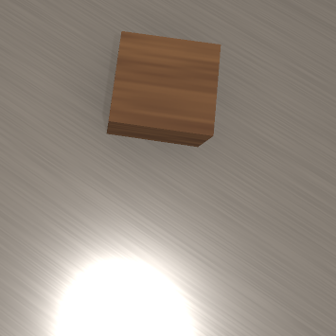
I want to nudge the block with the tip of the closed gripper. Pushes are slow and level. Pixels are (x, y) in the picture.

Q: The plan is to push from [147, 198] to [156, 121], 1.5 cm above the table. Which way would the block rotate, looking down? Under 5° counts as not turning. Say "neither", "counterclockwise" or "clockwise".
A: neither

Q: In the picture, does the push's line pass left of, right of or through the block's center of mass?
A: Through it

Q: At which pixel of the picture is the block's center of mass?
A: [161, 91]

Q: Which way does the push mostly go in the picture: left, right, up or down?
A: up
